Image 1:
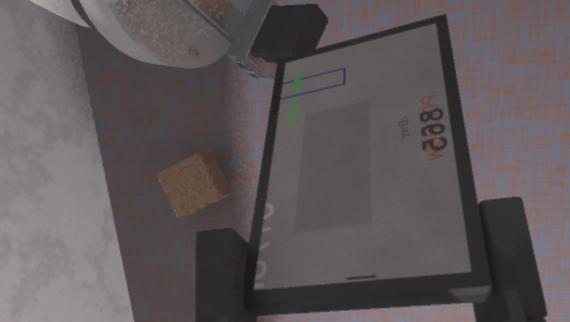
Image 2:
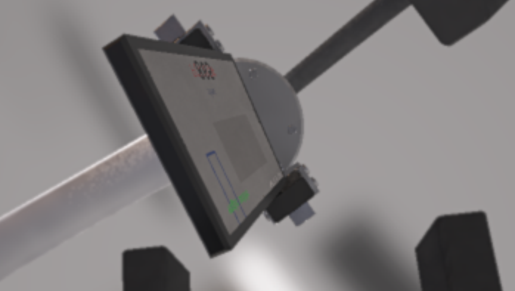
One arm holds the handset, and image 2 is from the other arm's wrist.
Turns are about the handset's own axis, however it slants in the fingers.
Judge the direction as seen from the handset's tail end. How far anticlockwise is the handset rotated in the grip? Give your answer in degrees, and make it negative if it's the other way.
+11
